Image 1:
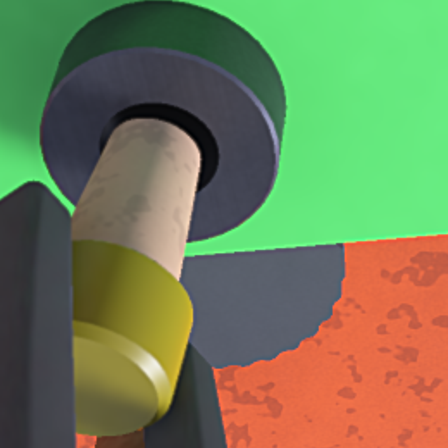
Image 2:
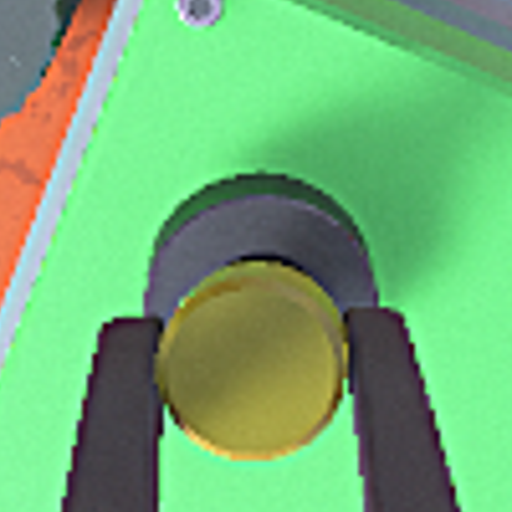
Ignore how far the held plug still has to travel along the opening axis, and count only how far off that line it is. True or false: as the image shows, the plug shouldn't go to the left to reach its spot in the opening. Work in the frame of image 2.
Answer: False
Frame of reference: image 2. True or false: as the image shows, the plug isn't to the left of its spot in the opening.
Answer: True
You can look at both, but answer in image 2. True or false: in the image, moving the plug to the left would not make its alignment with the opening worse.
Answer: True
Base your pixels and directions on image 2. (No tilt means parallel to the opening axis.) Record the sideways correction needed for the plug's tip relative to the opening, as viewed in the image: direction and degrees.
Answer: Left, 3.6°
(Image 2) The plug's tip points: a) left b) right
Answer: b
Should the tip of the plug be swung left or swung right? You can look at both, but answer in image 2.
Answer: It should be swung left.
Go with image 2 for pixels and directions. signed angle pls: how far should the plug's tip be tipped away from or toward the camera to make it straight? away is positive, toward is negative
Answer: -9.6°
